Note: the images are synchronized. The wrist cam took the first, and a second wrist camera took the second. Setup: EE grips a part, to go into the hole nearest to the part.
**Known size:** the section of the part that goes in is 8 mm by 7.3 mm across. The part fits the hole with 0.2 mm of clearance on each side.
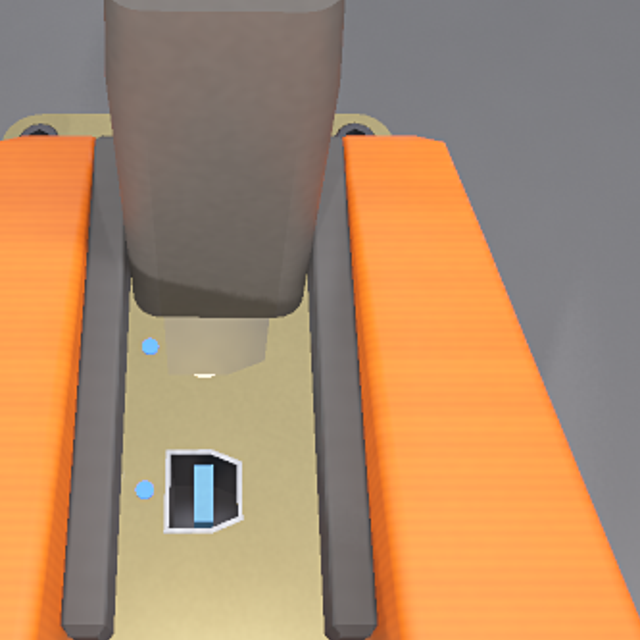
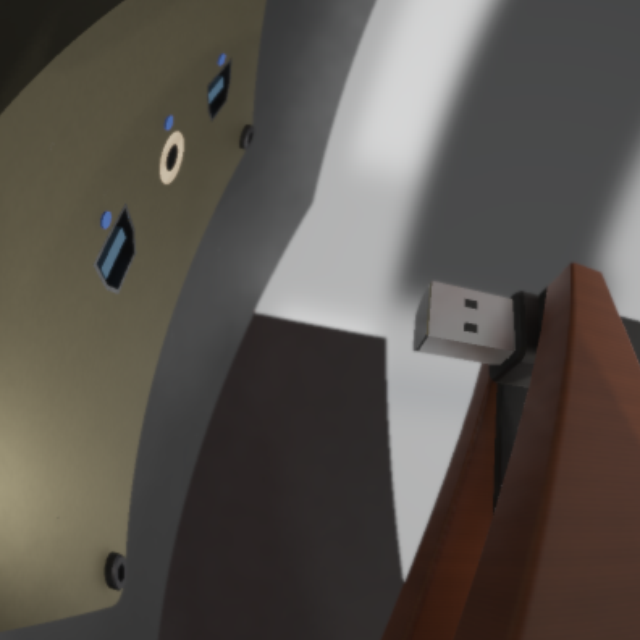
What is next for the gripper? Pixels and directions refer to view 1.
Move the part 1.6 mm left. Then push it straight in.

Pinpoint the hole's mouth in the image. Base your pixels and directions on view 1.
[203, 490]

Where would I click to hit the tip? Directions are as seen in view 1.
[216, 328]

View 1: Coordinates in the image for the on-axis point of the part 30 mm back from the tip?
[221, 77]

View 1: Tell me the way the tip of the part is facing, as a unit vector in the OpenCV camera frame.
[-0.01, 0.55, 0.84]

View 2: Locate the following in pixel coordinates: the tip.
[420, 320]

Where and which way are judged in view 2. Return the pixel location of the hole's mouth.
[118, 253]

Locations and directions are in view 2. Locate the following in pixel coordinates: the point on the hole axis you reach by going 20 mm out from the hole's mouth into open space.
[253, 280]

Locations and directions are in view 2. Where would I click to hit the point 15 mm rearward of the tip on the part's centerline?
[522, 340]

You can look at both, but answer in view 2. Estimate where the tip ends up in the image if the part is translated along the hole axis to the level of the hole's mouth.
[121, 260]

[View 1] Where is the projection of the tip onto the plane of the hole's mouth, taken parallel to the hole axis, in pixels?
[217, 490]

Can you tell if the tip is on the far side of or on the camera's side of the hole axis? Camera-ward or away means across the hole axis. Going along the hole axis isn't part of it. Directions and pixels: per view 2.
far side

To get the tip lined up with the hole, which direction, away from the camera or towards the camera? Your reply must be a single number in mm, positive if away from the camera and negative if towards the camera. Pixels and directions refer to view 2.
-1.4
